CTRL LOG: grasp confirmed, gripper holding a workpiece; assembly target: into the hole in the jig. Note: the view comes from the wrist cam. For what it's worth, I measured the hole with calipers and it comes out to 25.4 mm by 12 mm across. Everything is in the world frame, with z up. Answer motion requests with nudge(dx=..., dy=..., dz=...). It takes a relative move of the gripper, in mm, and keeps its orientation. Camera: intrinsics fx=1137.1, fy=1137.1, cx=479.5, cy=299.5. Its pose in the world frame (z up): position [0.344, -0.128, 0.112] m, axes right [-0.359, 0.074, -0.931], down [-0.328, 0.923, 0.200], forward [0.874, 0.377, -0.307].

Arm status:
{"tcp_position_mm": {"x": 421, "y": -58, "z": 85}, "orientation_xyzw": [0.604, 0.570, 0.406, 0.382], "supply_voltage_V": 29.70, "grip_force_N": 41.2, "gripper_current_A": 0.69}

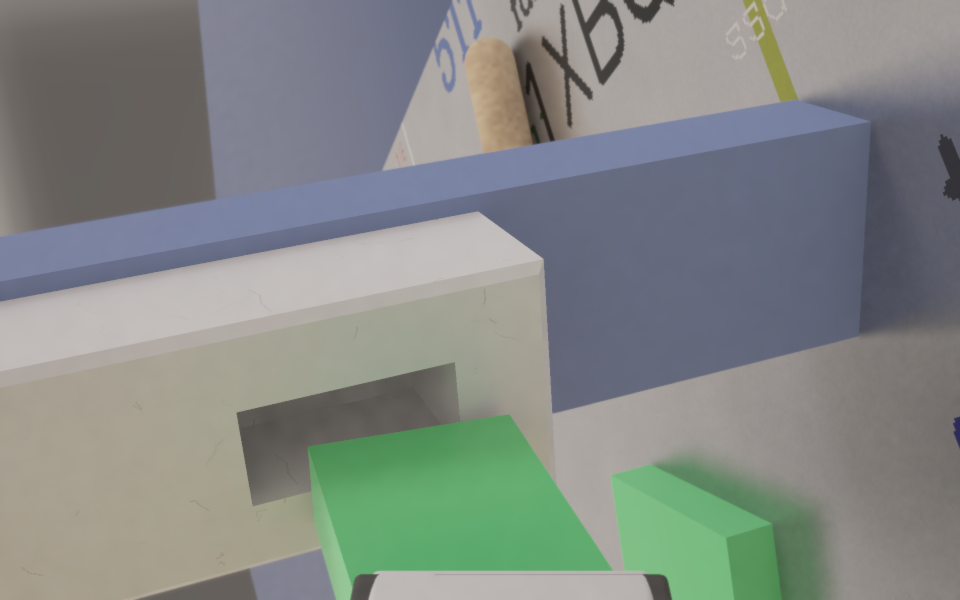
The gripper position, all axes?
{"x": 421, "y": -58, "z": 85}

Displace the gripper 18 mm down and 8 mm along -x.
nudge(dx=-8, dy=0, dz=-18)

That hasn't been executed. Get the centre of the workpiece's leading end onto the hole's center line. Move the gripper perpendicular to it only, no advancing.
nudge(dx=0, dy=-6, dz=6)
